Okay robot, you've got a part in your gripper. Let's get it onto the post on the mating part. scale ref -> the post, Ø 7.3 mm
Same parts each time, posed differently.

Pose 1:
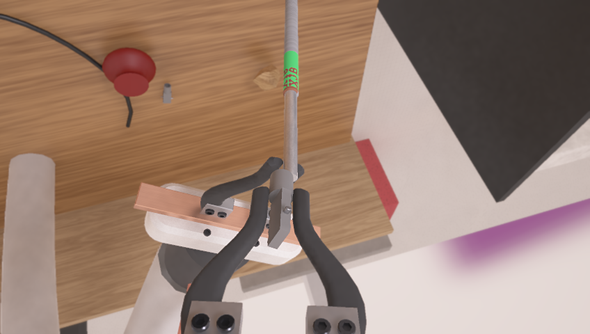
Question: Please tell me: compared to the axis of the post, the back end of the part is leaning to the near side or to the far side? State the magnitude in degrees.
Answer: near side, 14.0°

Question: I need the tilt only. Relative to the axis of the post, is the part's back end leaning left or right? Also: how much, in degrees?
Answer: left, 1.0°

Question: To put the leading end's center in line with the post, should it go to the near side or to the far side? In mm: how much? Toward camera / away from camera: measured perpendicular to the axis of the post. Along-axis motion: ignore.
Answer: far side, 3 mm

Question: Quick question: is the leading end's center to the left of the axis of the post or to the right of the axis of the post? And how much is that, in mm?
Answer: left, 4 mm

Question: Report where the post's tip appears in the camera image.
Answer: (290, 177)

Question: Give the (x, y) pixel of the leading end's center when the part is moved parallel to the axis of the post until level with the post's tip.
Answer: (281, 174)

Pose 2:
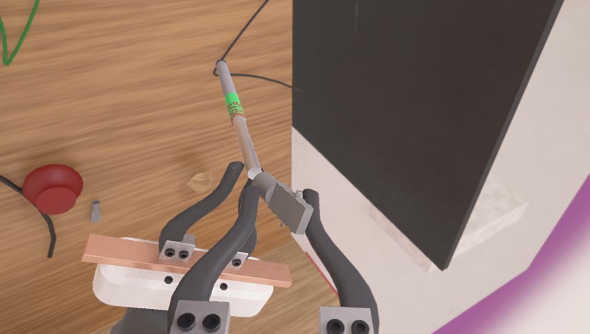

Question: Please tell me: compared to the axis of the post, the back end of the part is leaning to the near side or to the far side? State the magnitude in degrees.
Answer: near side, 2.7°

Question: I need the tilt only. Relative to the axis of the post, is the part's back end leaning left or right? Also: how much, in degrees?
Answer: right, 17.1°

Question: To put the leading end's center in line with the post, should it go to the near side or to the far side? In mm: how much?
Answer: near side, 1 mm

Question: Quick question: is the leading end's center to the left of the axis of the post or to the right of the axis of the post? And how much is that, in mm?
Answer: right, 2 mm

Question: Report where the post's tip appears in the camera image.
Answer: (254, 173)

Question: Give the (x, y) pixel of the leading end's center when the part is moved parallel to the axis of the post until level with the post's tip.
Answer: (259, 173)

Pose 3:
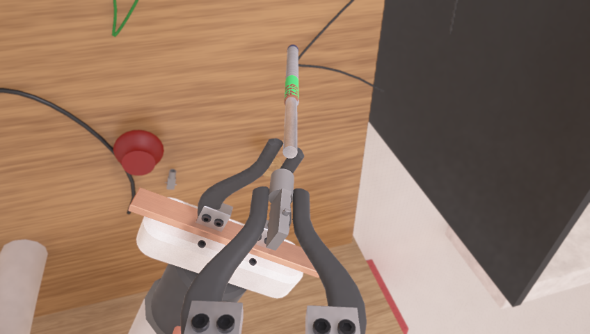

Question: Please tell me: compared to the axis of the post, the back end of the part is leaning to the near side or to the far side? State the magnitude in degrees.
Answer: far side, 7.9°

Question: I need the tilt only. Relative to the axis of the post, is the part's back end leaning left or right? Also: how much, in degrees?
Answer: left, 1.4°

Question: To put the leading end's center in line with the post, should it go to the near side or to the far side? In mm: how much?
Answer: near side, 7 mm

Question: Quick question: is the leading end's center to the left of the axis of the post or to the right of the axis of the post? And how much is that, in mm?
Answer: left, 3 mm

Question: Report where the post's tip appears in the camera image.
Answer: (290, 152)

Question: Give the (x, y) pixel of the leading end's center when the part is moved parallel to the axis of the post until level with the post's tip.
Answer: (283, 164)

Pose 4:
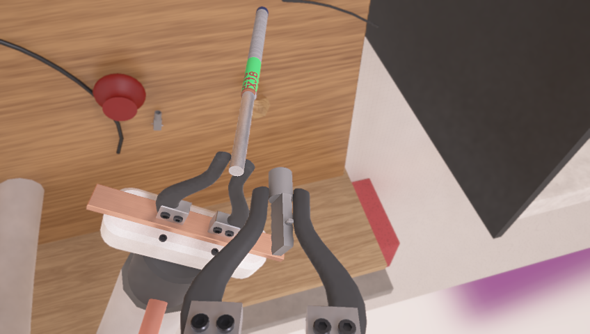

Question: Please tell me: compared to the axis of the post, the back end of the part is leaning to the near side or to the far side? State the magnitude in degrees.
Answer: far side, 10.3°

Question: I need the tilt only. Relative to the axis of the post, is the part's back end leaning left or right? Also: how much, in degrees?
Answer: right, 5.1°

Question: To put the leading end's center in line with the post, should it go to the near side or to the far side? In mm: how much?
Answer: far side, 3 mm

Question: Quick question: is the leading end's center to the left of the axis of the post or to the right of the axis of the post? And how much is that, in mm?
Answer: right, 21 mm

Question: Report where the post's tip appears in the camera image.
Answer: (236, 171)

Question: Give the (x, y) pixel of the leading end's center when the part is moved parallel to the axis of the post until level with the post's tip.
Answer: (280, 171)

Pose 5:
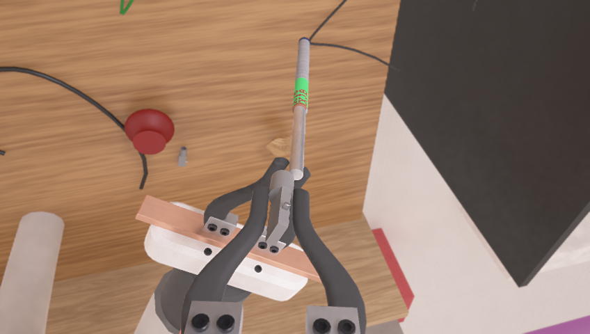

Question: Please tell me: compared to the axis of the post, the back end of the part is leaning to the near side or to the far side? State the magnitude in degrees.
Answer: near side, 5.5°

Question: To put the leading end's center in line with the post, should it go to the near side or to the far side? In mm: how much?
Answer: near side, 2 mm

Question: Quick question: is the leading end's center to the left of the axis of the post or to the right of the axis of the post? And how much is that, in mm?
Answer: left, 6 mm

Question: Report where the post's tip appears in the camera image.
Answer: (295, 174)

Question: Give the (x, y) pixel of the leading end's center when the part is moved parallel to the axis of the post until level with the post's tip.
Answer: (282, 176)

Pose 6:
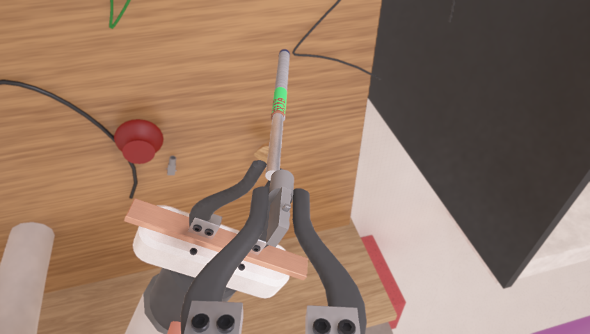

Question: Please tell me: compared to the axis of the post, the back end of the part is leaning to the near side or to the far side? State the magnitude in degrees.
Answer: near side, 1.9°

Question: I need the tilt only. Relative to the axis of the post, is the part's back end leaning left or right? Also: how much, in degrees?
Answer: left, 0.9°

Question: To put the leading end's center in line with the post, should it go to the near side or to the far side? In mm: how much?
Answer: far side, 10 mm

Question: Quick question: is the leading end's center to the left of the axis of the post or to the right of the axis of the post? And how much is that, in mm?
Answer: right, 5 mm

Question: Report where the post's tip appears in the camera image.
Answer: (272, 175)

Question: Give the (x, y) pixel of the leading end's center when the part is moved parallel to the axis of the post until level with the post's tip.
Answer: (283, 161)

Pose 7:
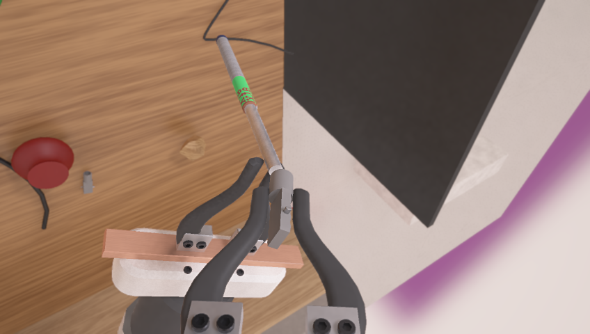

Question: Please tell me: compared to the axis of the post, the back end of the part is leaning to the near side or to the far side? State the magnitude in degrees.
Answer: near side, 6.6°

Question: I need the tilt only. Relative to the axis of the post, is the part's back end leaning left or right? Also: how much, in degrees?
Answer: left, 16.6°

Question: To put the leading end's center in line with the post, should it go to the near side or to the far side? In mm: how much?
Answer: 0 mm

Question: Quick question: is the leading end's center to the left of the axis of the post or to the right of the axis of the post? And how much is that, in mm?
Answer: right, 1 mm

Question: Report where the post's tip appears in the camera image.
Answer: (276, 170)

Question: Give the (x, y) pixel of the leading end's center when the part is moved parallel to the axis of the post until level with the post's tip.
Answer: (278, 169)

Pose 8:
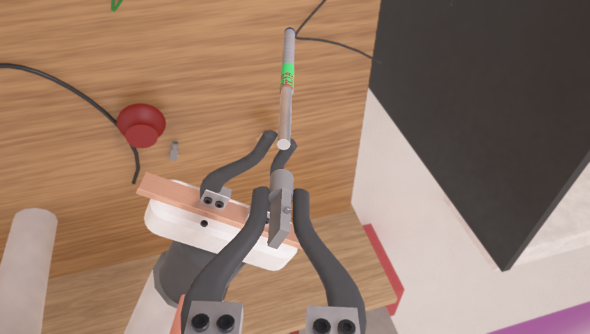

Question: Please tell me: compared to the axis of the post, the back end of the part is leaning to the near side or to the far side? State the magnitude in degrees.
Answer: 0.0°

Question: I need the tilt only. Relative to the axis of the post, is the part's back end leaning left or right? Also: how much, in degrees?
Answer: 0.0°

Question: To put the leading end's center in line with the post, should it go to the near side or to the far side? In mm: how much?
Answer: 0 mm

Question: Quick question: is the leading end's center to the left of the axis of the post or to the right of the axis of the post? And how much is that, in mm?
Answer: 0 mm

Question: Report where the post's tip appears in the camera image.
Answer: (283, 144)

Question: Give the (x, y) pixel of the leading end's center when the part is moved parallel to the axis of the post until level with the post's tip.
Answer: (283, 144)
